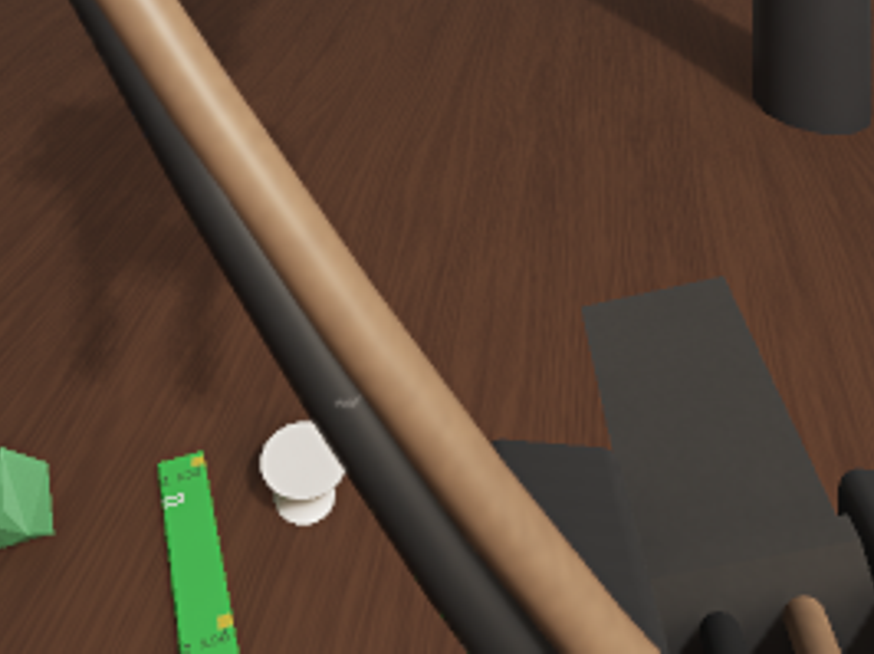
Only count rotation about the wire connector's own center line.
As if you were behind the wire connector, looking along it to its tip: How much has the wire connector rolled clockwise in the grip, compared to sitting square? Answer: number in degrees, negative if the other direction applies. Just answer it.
-17
